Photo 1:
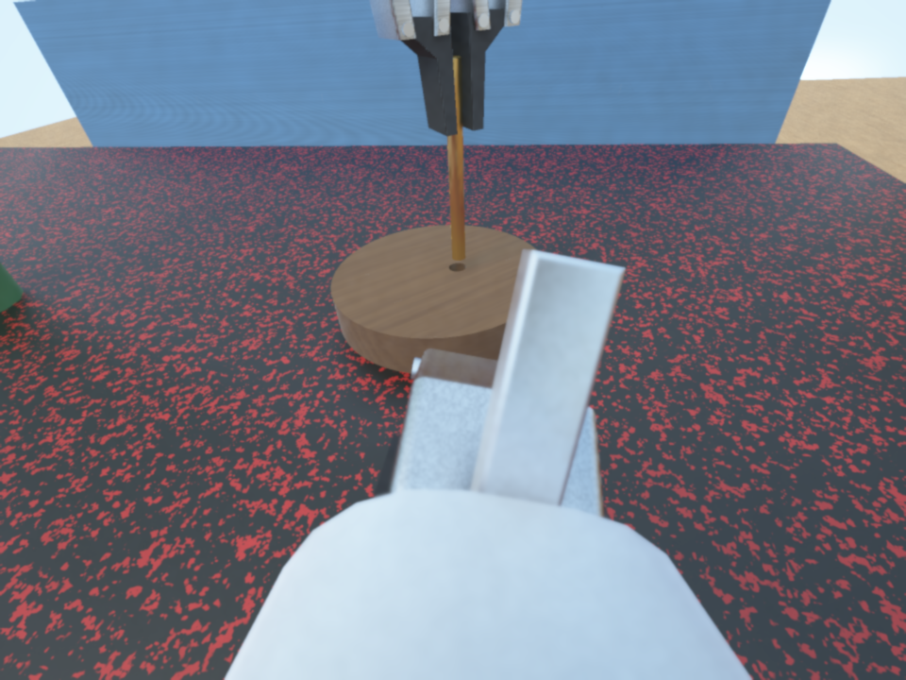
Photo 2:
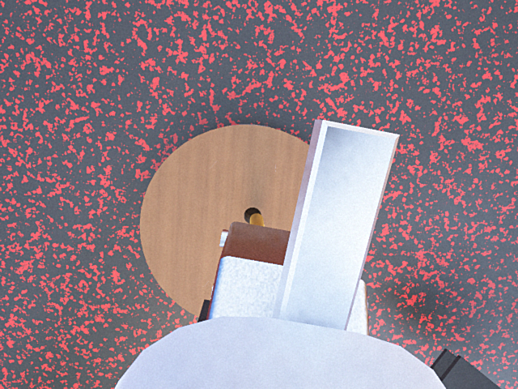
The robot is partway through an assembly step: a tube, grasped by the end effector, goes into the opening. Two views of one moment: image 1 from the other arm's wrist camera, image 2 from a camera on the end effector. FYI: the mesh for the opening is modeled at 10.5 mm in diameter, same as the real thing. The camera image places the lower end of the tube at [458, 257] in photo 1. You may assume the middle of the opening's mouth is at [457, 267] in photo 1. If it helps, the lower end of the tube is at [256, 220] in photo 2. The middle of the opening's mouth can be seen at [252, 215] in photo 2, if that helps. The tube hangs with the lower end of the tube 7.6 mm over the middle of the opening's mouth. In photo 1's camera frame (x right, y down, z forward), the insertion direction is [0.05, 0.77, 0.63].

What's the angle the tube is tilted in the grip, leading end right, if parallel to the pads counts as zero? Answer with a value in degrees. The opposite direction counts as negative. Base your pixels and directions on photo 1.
-2
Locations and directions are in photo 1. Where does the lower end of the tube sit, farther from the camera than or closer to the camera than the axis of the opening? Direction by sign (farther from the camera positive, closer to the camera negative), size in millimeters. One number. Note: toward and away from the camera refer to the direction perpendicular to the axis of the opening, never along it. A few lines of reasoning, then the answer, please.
Photo 1: leading end at [458, 257], opening at [457, 267]
Photo 2: leading end at [256, 220], opening at [252, 215]
Let g be the gap along the axis, d the offset away from photo 1's camera, and s the offset to the right in photo 1
s ≈ 1.1 mm
In photo 1 it looks 5.5 mm out along the axis: 0.87 g + 0.49 d = 5.5
In photo 2 it looks 2.4 mm across the axis (right is positive): -0.83 d + 0.56 s = 2.4
Solving: g = 7.5 mm, d = -2.1 mm
So: -2.1
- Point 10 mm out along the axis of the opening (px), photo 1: [456, 252]
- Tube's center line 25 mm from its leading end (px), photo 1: [457, 216]
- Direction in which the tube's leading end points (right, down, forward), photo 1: [0.03, 0.77, 0.63]
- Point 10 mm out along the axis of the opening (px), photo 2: [252, 220]
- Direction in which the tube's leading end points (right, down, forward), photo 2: [-0.02, -0.19, 0.98]
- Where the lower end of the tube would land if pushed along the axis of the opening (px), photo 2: [256, 216]
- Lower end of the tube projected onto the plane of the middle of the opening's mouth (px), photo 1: [459, 268]
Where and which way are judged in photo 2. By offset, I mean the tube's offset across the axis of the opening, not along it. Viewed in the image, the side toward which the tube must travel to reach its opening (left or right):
Left
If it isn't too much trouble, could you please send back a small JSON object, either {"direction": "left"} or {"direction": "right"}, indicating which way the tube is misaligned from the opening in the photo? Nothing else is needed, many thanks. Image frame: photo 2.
{"direction": "right"}
